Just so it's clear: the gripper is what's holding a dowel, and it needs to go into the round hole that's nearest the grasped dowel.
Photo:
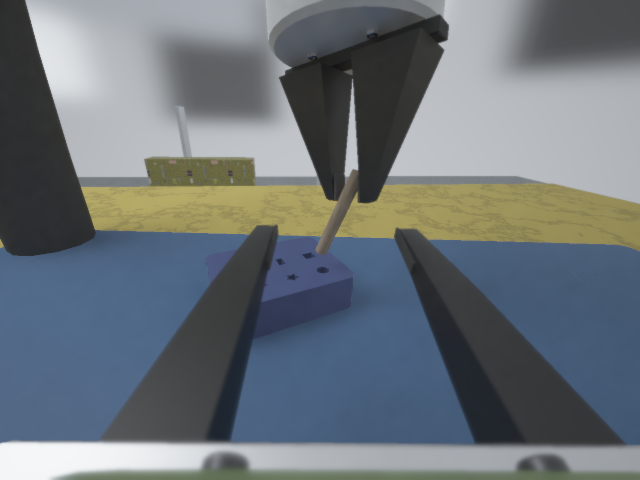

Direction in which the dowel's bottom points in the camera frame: [-0.36, 0.77, 0.52]
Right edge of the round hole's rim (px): x=329, y=269
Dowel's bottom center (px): x=321, y=251
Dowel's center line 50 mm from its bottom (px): x=353, y=182
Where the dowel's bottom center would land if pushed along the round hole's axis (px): x=320, y=267
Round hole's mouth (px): x=322, y=269
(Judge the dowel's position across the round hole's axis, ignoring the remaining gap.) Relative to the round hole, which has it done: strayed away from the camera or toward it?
away
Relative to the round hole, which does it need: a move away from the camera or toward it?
toward
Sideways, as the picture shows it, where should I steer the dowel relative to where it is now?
Further right
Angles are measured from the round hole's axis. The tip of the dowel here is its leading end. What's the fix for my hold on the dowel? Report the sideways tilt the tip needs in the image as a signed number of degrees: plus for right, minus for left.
20°
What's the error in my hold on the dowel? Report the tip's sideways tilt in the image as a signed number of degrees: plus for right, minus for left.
-20°
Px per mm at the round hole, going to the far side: 0.8
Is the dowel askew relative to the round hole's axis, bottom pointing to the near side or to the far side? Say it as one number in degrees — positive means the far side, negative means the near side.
9
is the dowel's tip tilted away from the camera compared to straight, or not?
yes
